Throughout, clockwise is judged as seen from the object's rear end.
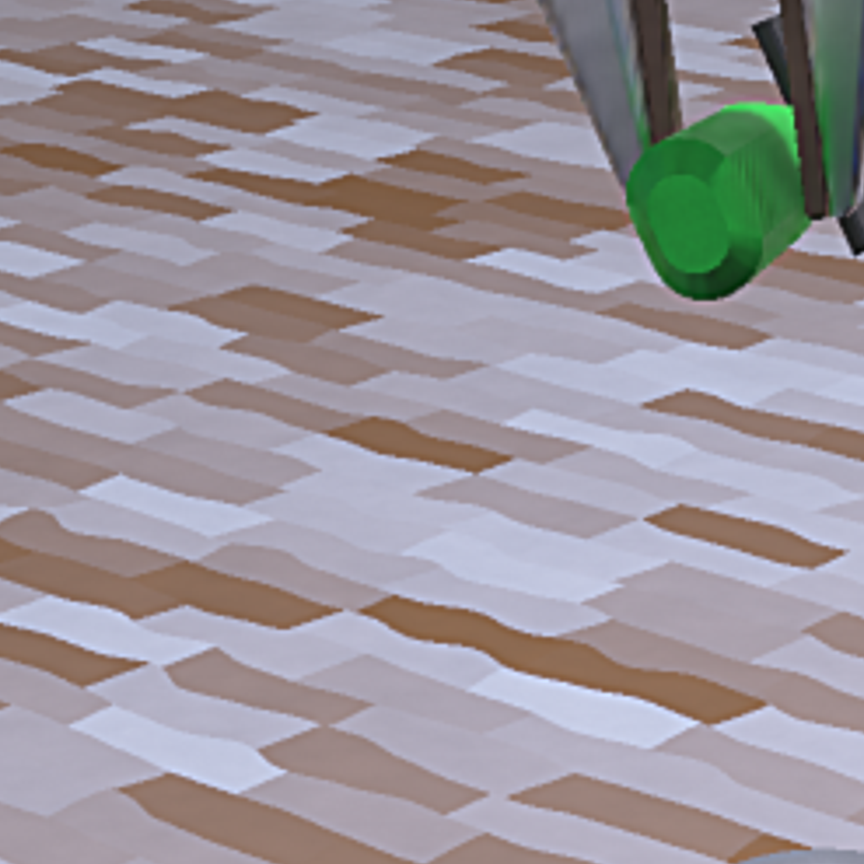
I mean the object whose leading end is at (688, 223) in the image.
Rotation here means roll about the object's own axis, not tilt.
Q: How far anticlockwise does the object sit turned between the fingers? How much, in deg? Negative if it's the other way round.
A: -17
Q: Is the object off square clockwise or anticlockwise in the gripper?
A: Clockwise
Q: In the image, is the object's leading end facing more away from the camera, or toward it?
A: Toward
